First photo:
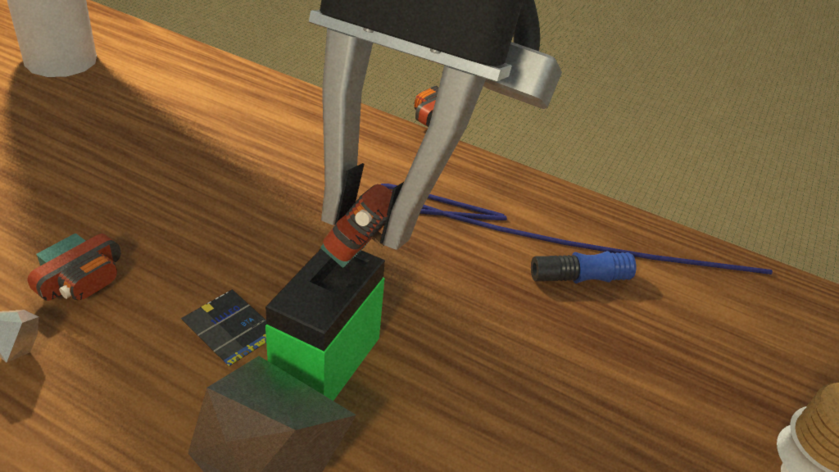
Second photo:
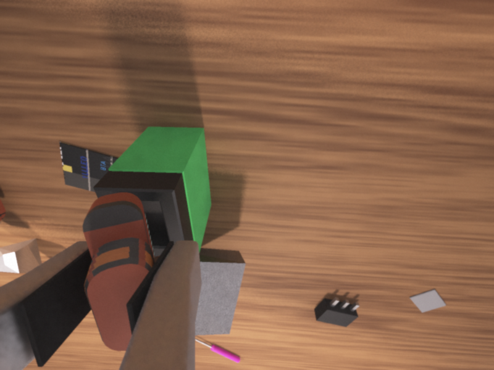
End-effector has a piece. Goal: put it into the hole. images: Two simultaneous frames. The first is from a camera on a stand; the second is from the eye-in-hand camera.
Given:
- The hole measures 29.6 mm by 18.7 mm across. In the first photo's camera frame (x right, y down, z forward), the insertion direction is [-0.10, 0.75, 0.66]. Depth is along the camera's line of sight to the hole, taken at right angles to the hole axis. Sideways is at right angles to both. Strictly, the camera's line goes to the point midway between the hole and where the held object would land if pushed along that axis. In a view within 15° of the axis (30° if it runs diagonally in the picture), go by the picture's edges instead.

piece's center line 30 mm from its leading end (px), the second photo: (128, 291)
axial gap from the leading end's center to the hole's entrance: 14.1 mm
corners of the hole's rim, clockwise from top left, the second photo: (117, 201), (158, 202), (170, 247), (134, 246)
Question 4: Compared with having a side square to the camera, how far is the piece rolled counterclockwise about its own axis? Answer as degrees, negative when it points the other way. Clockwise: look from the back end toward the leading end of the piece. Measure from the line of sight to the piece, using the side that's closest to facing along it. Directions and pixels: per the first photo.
-5
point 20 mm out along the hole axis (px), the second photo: (127, 260)
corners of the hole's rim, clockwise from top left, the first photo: (338, 248), (367, 260), (339, 293), (309, 280)
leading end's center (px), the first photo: (341, 248)
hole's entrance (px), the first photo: (338, 270)
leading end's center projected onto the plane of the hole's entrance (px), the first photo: (341, 267)
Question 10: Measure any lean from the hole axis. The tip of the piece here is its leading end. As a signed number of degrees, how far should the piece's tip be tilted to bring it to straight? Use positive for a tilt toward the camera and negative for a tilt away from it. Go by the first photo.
-3°
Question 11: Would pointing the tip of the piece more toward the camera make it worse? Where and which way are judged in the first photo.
Yes
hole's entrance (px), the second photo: (145, 226)
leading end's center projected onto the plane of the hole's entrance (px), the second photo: (144, 222)
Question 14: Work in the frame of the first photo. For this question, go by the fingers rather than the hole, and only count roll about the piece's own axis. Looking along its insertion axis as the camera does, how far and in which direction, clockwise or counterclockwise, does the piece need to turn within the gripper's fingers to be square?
It needs to turn 3° clockwise in the fingers.
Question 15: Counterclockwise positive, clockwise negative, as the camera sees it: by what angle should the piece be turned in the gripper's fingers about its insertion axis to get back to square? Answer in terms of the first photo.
-3°
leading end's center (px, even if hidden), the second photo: (131, 245)
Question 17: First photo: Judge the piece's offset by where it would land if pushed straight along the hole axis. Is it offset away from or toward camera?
Away
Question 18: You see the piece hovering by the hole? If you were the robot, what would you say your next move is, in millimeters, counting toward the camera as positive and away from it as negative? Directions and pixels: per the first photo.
+2.3 mm
